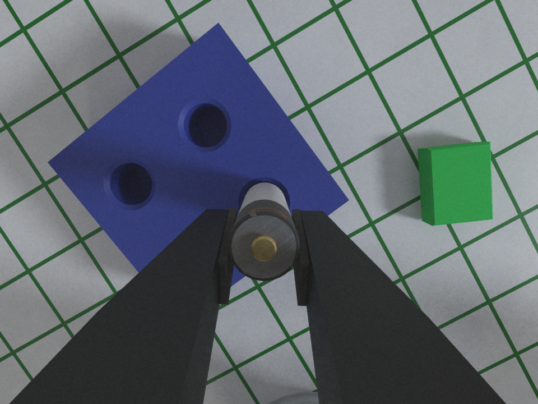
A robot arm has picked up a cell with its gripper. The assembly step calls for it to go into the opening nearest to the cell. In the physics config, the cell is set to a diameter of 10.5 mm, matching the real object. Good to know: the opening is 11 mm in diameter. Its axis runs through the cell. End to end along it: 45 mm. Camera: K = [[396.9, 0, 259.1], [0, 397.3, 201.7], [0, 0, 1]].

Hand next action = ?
It's lined up and straight, so slide it straight in.

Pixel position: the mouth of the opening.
(264, 202)

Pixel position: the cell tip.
(264, 202)

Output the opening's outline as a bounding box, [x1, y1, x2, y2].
[242, 181, 285, 224]

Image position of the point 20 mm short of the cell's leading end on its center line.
(264, 217)

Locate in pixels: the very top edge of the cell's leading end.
(264, 183)

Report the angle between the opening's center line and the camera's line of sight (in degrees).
8

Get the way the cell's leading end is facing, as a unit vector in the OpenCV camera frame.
[0.02, -0.14, 0.99]

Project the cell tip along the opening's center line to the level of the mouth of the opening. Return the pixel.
(264, 202)

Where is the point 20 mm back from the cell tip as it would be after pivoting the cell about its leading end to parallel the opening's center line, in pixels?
(264, 216)
